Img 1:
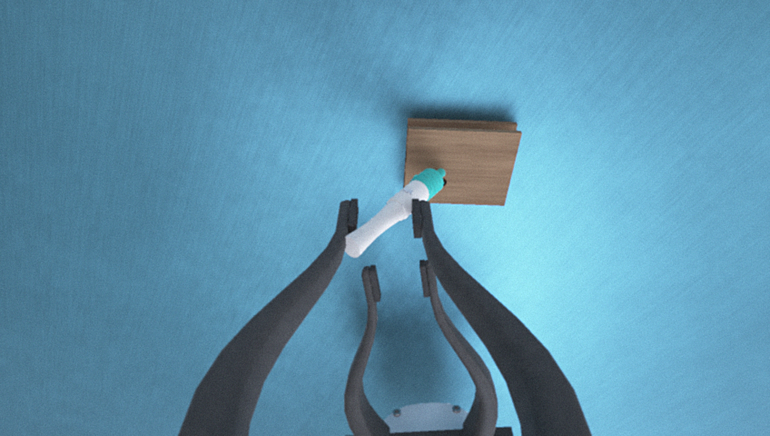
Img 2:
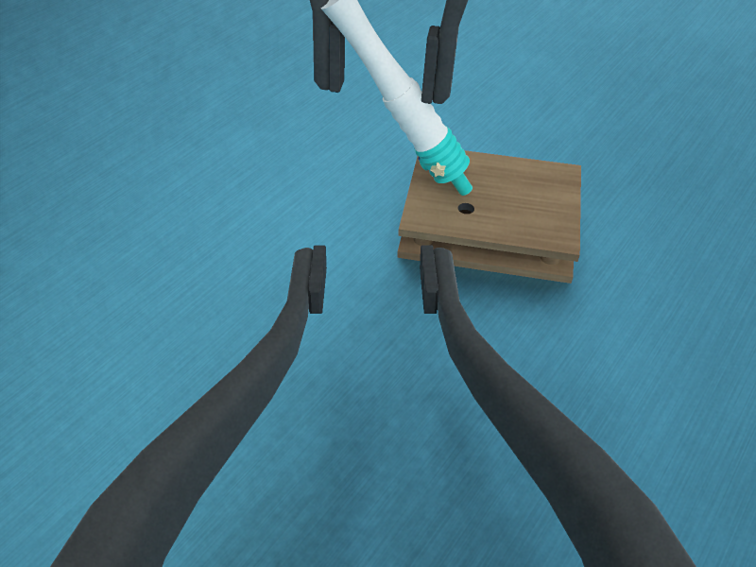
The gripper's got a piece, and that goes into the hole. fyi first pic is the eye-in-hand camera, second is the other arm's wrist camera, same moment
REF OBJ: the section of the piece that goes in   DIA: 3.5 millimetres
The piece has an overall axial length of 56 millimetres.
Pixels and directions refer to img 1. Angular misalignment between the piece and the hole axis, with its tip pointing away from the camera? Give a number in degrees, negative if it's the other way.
9
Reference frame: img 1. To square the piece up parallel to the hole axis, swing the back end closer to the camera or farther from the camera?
farther
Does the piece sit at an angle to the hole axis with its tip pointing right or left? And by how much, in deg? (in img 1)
33° right
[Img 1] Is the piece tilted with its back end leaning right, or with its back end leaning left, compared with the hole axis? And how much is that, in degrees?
33° left
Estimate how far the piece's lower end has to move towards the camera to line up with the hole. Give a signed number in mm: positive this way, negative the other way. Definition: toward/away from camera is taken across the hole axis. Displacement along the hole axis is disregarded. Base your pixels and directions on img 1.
-5.3
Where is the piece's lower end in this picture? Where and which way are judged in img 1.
[441, 172]
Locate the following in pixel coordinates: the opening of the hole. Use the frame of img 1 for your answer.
[441, 182]
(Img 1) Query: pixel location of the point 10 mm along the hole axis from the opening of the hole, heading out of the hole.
[443, 196]
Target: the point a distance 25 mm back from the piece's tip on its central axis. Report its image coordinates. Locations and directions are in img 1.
[406, 201]
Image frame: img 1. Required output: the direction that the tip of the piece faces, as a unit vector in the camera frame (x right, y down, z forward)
[0.58, -0.48, 0.66]
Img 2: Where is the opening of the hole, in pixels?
[466, 208]
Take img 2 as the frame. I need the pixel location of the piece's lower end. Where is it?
[466, 190]
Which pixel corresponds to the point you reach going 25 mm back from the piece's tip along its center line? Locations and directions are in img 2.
[413, 112]
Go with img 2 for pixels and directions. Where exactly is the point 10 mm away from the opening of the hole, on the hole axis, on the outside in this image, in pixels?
[470, 176]
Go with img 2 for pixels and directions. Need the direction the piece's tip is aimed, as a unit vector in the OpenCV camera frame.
[0.55, 0.64, 0.54]
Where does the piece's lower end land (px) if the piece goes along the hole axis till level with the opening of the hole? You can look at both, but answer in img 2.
[465, 193]
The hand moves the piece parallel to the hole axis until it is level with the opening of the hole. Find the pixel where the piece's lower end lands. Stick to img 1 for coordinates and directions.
[441, 170]
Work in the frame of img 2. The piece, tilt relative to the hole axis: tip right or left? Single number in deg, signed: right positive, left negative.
34
